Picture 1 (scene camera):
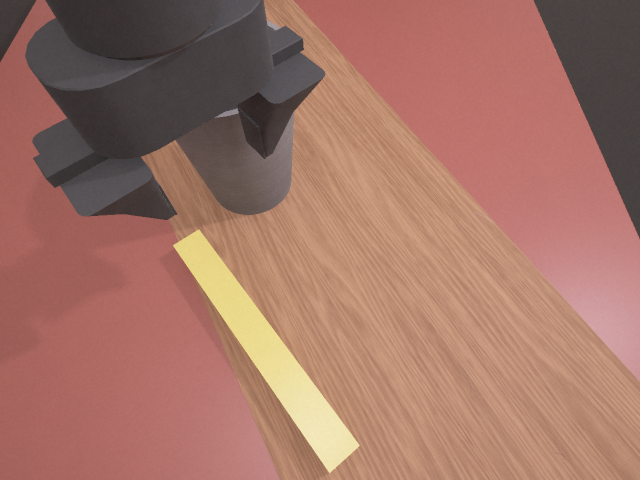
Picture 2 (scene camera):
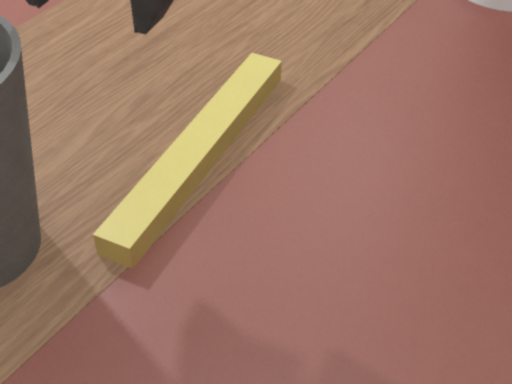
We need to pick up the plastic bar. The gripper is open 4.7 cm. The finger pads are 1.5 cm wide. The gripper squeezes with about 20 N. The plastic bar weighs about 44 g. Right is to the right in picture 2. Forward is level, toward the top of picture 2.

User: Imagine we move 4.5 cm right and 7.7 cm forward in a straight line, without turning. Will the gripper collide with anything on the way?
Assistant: No.
